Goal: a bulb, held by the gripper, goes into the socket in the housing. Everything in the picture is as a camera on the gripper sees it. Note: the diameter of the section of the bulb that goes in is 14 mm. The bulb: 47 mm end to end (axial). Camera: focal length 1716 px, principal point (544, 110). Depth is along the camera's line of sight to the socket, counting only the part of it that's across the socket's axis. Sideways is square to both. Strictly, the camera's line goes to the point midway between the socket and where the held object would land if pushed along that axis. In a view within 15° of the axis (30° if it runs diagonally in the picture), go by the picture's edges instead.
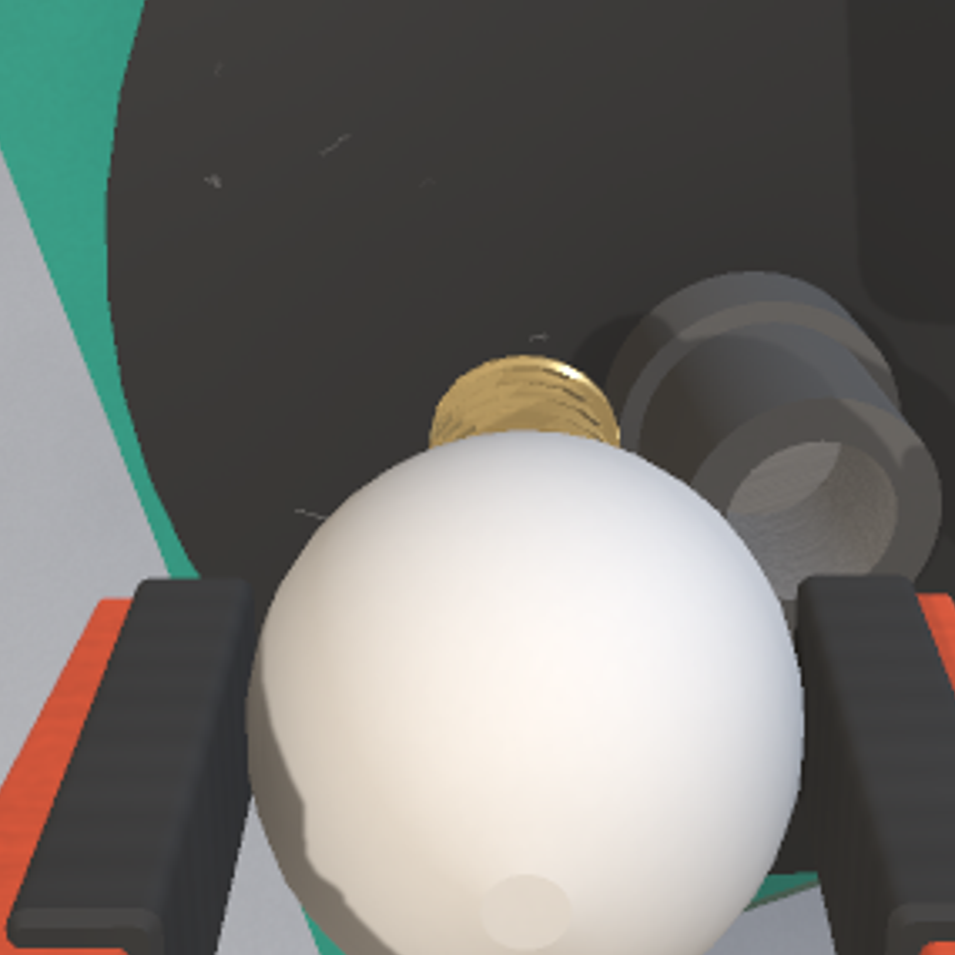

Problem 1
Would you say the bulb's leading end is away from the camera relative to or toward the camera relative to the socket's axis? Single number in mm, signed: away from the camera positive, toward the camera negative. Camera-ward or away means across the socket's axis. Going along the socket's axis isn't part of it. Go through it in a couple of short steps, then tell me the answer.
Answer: Leading end at (525, 438), socket at (811, 522)
Gap along the axis ≈ 8.4 mm
Pushed straight in, it lands at (509, 387)
Its miss has a component of 252.0 px toward the camera
Scale that way ≈ 11.05 px/mm
Offset = 252.0 / 11.05 = 22.8 mm
Answer: -22.8
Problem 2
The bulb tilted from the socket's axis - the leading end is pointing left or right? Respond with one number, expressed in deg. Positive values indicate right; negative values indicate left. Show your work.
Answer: Leading end at (525, 438)
30 mm back along its center line: (525, 692)
If it were straight, that would be at (605, 688)
The difference has a component of 73.2 px left
At about 17.98 px/mm, that's 73.2 / 17.98 = 4.1 mm
Its rear end leans asin(4.1 / 30) = 8° that way, so its leading end points right
Answer: 8
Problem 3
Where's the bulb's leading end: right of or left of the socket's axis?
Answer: Left
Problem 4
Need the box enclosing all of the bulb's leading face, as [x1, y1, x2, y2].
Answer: [433, 354, 617, 520]
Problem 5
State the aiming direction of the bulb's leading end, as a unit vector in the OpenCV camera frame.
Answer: [-0.01, -0.29, 0.96]
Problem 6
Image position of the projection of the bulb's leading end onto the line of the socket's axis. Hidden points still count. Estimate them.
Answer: (844, 578)
